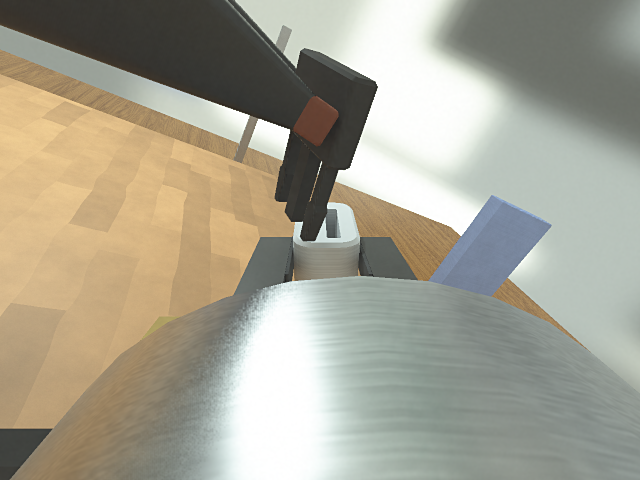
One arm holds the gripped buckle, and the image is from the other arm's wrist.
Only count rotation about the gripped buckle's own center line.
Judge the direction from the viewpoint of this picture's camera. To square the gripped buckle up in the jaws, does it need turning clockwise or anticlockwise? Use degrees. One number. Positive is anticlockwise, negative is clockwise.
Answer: -27

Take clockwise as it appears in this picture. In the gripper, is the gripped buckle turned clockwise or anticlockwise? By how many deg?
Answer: 27 degrees anticlockwise
